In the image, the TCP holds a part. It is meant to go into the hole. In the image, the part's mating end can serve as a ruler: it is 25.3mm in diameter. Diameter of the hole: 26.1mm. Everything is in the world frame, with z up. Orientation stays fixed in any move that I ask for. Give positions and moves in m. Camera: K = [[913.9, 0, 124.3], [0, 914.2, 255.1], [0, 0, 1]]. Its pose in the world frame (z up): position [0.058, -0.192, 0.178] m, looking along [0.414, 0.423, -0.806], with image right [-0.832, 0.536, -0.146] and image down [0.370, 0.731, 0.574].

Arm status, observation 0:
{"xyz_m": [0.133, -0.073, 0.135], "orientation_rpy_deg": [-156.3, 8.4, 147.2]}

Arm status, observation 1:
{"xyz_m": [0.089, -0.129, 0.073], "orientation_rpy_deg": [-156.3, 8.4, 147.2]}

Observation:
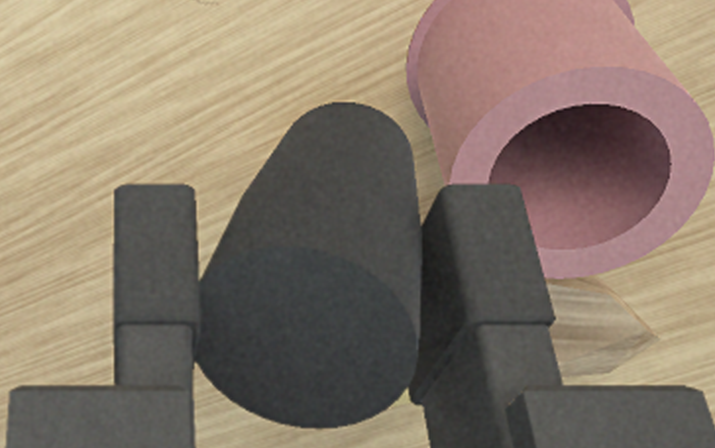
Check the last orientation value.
[-156.3, 8.4, 147.2]
